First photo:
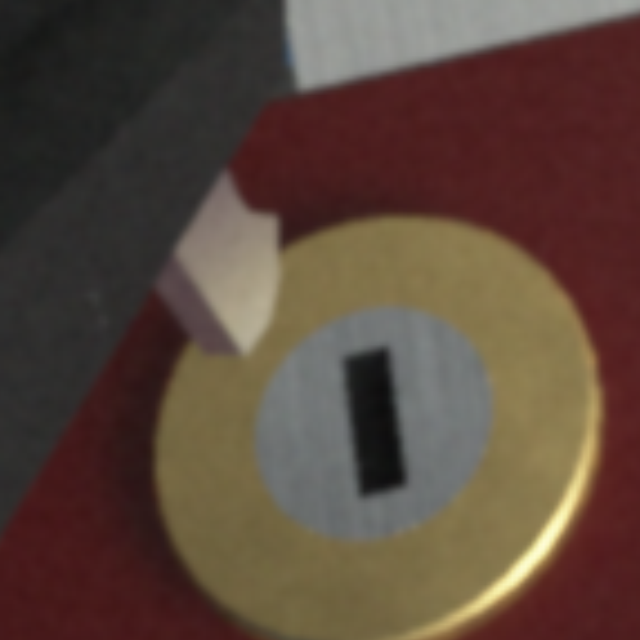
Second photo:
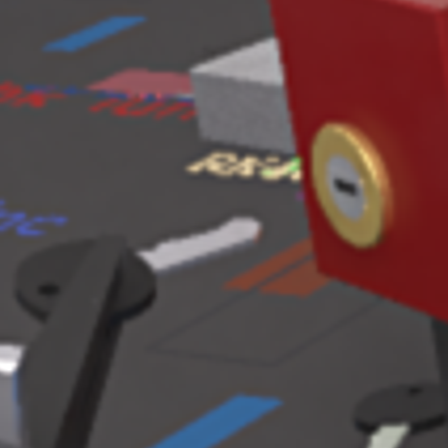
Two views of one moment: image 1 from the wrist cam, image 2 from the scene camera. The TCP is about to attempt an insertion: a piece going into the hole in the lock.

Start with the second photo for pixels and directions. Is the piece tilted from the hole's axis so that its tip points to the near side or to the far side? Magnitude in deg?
0.0 deg
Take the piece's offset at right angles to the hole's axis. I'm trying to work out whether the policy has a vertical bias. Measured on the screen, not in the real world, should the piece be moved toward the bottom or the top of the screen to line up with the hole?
Top
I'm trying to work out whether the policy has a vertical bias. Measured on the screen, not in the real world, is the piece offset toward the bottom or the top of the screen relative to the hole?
Bottom
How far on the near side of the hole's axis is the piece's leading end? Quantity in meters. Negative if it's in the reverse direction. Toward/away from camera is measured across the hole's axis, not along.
-0.0007
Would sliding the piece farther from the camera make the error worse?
Yes
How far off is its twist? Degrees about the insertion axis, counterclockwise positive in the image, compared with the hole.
-17.7
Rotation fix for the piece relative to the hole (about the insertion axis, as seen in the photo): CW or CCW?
CCW
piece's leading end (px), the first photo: (254, 299)
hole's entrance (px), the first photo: (374, 421)
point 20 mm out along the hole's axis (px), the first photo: (303, 303)
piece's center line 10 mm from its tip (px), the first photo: (209, 229)
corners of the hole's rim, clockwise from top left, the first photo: (341, 357), (389, 345), (408, 486), (359, 499)
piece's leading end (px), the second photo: (257, 227)
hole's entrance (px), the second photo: (346, 187)
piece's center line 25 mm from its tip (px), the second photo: (150, 262)
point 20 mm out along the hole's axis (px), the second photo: (264, 214)
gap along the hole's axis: 0.0223 m
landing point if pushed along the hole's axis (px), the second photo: (347, 196)
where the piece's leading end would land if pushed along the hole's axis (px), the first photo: (339, 431)
